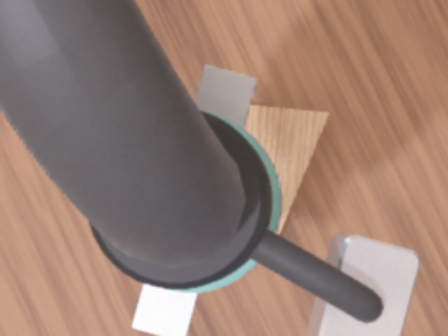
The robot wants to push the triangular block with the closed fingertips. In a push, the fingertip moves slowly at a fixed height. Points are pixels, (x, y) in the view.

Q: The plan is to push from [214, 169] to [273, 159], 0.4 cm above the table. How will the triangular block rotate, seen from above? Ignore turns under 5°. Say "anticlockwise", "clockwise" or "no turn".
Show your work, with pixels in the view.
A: In the view, it goes mostly right.
The center of mass is at [280, 158].
The push's line passes through the center of mass.
Pushing right, through the center of mass, slides it with almost no turn.
Answer: no turn
